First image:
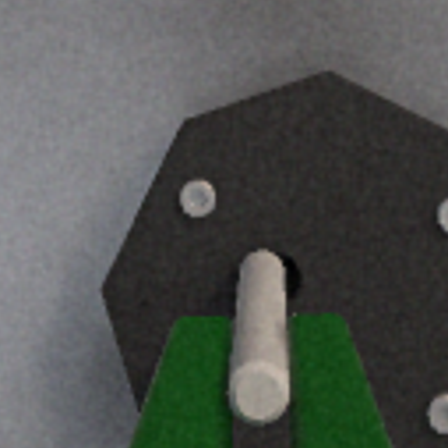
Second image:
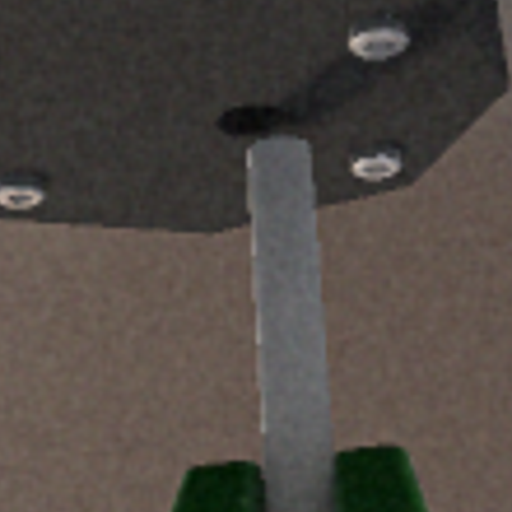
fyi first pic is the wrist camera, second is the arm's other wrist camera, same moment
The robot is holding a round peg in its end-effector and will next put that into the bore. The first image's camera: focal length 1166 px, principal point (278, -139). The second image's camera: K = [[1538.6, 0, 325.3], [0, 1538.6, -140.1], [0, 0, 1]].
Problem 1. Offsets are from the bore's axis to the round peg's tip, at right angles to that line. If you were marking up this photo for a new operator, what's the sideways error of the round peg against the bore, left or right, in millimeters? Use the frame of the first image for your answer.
Left, 2.0 mm
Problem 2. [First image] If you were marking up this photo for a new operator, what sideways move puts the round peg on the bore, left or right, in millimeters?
Right, 2.0 mm
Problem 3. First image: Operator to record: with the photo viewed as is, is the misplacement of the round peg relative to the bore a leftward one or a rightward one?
Leftward
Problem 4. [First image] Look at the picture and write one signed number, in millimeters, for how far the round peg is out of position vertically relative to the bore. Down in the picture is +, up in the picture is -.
-1.3 mm
